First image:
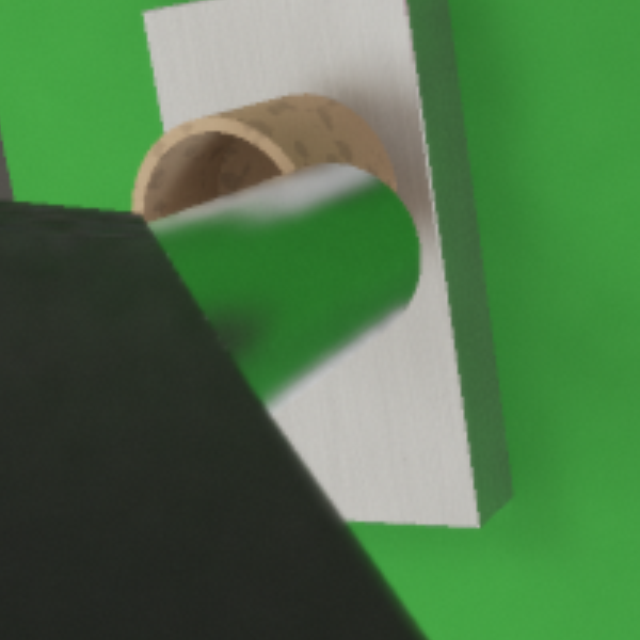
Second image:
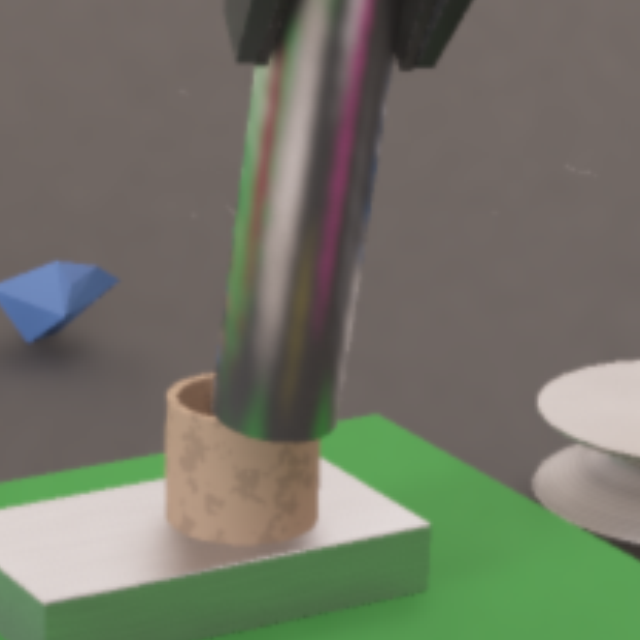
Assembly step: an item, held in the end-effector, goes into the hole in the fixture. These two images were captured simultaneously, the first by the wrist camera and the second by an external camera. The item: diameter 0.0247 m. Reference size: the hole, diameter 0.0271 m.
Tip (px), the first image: (331, 255)
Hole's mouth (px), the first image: (220, 226)
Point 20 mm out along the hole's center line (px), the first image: (138, 257)
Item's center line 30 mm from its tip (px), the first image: (245, 302)
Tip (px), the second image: (274, 412)
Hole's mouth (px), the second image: (244, 396)
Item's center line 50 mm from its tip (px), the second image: (308, 172)
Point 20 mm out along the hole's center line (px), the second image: (246, 300)
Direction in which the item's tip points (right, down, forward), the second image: [-0.10, 0.87, 0.48]
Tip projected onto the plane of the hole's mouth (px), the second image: (273, 430)
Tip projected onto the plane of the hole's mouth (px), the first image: (344, 249)
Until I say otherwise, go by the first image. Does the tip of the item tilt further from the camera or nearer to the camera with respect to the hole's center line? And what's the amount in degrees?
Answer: Further, 9°
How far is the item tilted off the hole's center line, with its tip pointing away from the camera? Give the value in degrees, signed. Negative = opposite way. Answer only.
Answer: 9
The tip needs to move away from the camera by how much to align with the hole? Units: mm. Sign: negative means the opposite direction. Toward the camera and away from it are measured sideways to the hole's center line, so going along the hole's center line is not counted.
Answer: 17.5
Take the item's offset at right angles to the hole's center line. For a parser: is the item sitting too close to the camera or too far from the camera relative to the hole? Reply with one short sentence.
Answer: It is too close to the camera.
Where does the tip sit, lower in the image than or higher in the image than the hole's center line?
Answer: Lower
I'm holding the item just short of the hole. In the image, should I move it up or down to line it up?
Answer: up
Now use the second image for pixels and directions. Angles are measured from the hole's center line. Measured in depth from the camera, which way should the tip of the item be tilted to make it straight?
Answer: Toward the camera
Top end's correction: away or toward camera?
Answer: away
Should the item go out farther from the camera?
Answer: Yes
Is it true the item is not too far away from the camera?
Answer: Yes
